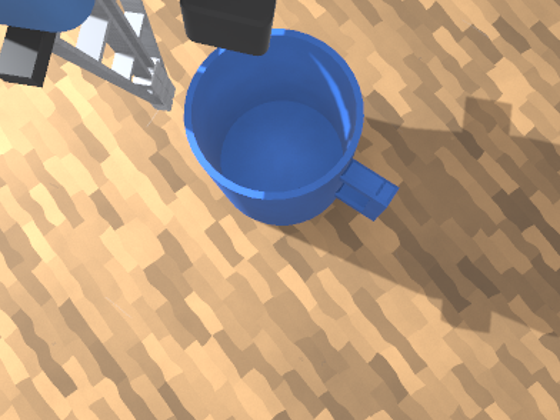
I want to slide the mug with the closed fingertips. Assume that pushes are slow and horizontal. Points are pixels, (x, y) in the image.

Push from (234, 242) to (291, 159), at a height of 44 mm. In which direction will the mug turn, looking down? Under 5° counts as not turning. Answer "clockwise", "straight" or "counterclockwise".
counterclockwise
